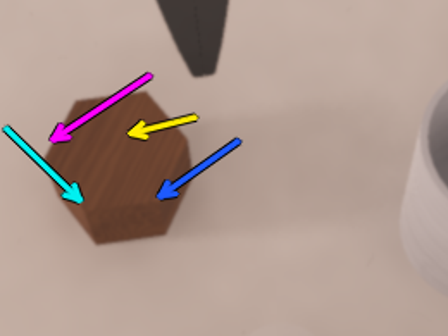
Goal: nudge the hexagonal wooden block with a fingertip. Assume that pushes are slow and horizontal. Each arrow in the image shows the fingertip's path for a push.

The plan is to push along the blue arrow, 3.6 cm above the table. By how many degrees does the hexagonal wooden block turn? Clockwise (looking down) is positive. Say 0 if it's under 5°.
25
